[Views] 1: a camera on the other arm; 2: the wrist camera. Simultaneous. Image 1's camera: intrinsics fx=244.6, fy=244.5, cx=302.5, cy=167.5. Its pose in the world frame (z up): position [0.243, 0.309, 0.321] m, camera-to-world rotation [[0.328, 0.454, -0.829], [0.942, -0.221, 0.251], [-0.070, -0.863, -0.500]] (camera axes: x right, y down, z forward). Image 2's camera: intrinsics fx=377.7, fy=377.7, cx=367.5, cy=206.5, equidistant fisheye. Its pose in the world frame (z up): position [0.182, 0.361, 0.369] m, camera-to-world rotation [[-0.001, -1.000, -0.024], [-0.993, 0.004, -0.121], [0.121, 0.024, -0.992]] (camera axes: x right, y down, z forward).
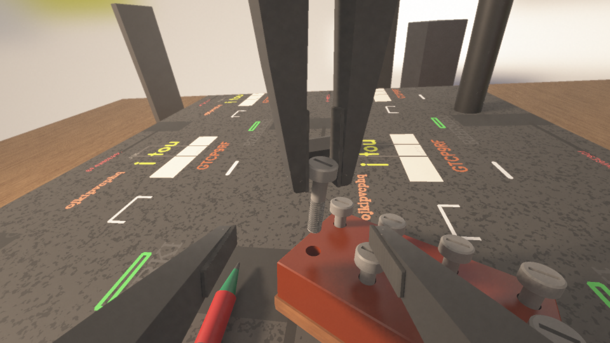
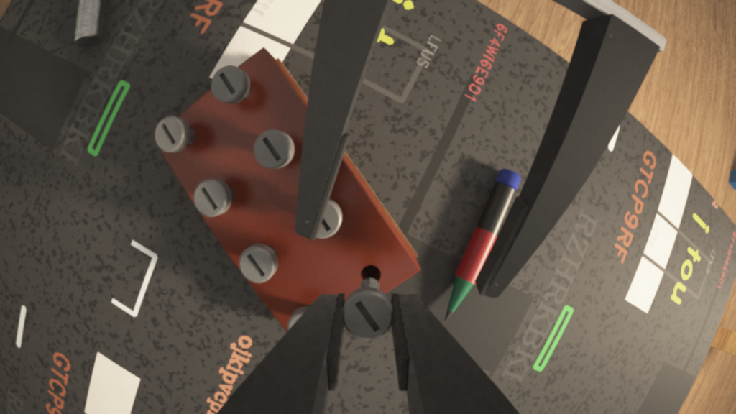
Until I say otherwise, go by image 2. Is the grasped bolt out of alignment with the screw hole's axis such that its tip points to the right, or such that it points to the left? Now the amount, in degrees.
right, 1 degree

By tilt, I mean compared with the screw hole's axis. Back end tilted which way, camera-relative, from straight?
Toward the camera.

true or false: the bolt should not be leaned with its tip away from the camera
true

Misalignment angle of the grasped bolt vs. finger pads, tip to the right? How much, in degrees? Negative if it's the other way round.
1
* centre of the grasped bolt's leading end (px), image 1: (314,228)
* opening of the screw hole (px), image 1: (313,250)
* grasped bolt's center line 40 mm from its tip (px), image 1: (322,166)
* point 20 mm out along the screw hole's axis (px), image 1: (314,222)
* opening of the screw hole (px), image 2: (370,274)
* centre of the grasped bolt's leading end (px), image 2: (370,287)
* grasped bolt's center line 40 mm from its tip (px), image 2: (367,314)
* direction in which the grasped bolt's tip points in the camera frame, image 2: [0.02, 0.01, 1.00]
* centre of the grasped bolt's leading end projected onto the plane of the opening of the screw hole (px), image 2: (370,276)
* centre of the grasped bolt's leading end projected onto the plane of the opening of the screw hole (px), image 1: (313,249)

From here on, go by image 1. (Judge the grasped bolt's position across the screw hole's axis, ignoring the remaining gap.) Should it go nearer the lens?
Yes

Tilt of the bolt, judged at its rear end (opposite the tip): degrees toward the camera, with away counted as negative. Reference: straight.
6°

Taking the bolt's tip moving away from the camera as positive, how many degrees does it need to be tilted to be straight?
-6°
